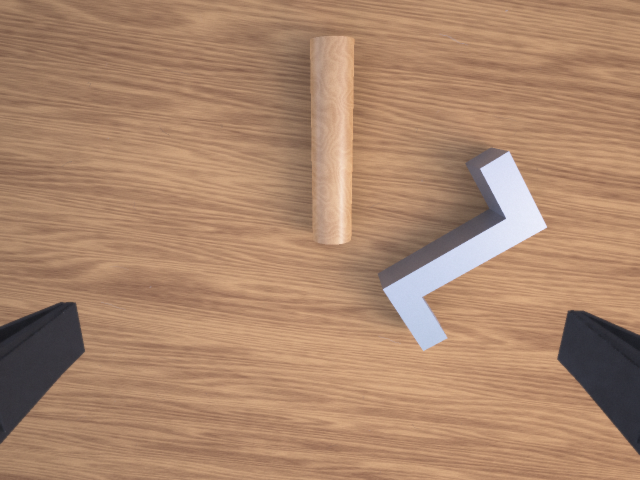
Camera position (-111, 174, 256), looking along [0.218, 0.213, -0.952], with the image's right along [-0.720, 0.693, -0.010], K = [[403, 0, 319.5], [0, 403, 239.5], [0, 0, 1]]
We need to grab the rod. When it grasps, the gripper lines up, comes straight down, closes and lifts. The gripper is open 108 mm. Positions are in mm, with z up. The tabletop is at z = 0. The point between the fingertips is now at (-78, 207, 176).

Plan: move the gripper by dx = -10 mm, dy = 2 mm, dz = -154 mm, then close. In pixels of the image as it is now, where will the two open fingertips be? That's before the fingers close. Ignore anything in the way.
(245, 185) and (429, 187)

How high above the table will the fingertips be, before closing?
21 mm

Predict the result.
It slips out of the fingers as they lift.
